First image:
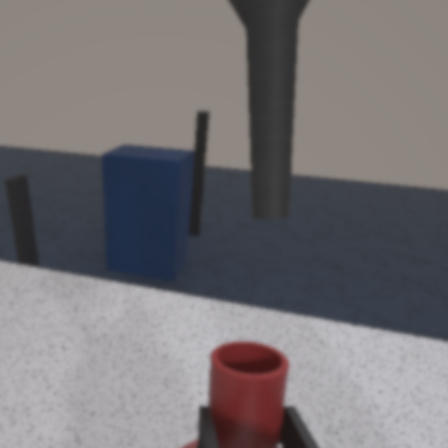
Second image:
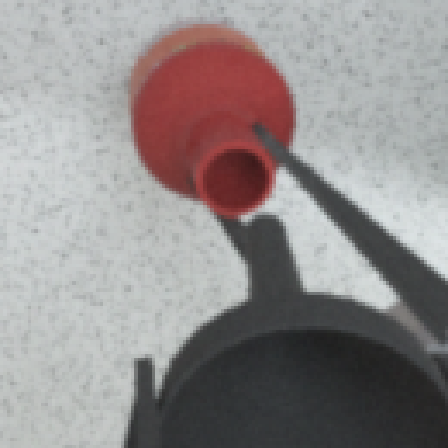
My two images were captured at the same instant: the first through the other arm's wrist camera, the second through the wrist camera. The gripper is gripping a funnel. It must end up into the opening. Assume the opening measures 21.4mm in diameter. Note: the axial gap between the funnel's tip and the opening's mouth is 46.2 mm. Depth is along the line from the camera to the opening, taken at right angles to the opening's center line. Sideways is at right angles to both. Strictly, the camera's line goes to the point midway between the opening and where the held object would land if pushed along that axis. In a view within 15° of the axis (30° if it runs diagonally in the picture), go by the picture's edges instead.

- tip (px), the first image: [270, 216]
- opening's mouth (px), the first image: [249, 357]
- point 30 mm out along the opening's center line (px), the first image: [256, 270]
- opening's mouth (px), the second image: [235, 180]
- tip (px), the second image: [265, 231]
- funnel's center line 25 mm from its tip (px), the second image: [273, 275]
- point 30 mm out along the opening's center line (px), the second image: [250, 217]
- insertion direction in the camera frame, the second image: [0.00, -0.32, 0.95]
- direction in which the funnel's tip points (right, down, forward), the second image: [0.10, -0.32, 0.94]
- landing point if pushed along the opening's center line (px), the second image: [240, 171]
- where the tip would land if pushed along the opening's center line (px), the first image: [257, 355]
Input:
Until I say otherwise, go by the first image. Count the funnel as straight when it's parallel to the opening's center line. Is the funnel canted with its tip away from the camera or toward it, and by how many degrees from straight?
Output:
Tip toward the camera, 3°
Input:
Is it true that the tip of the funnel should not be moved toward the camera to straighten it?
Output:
Yes
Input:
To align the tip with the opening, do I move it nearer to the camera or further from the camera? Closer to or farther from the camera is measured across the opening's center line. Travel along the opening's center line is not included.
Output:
nearer
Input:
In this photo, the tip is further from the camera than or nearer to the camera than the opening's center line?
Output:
further
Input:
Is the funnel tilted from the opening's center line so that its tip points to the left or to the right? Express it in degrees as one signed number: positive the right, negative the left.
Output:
5
